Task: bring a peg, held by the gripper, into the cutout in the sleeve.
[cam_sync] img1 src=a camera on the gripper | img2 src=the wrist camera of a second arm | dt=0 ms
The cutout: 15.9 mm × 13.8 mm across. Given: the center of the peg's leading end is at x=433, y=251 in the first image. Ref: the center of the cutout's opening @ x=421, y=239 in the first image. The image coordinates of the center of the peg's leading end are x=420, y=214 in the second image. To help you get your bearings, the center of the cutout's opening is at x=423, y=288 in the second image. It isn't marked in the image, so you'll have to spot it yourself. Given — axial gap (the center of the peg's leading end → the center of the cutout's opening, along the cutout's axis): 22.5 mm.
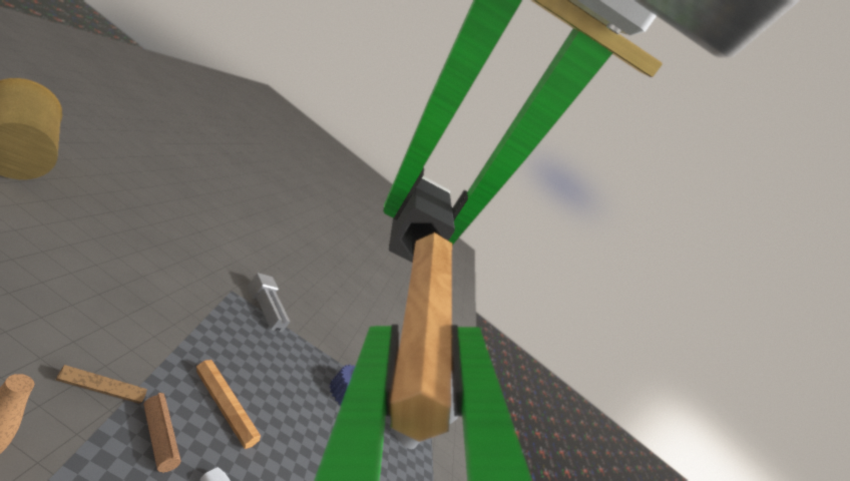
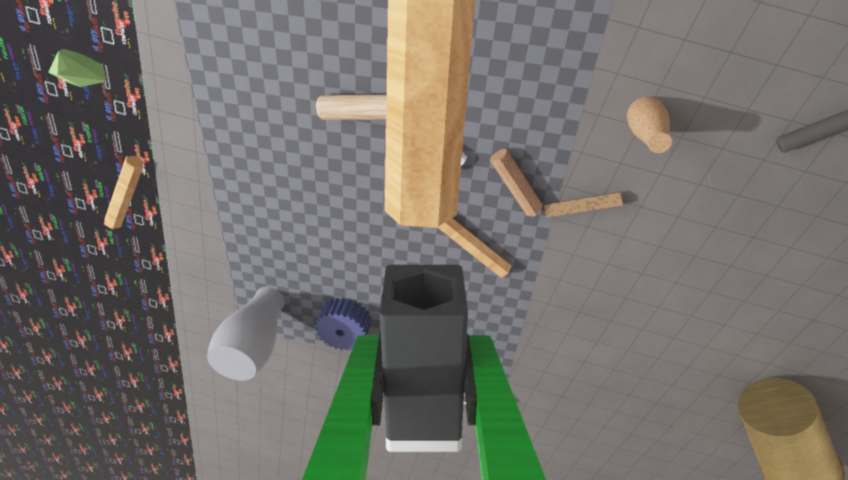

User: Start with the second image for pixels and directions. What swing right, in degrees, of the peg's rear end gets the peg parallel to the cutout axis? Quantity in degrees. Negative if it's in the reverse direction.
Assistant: -3

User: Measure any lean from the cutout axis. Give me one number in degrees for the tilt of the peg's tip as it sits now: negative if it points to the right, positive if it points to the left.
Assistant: +3°

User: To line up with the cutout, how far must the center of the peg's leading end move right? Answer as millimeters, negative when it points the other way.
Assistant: 1

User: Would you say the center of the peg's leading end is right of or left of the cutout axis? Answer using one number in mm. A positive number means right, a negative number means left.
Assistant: -1

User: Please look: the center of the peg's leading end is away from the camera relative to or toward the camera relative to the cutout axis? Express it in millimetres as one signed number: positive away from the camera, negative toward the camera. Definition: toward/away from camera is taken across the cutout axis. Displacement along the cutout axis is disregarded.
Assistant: -8

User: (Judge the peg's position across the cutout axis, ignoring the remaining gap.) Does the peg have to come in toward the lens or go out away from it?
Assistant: out
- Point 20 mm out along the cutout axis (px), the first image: x=421, y=263
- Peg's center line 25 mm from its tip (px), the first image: x=430, y=287
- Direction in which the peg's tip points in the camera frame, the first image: [0.05, -0.43, 0.90]
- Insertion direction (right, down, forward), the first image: [0.00, -0.44, 0.90]
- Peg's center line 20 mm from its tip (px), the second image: x=425, y=113
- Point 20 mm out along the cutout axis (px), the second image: x=423, y=209
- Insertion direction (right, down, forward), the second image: [0.00, 0.89, 0.46]
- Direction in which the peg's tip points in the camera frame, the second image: [-0.05, 0.89, 0.45]
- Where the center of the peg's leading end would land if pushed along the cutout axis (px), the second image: x=420, y=307
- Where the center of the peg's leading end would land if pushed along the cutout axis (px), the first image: x=432, y=224
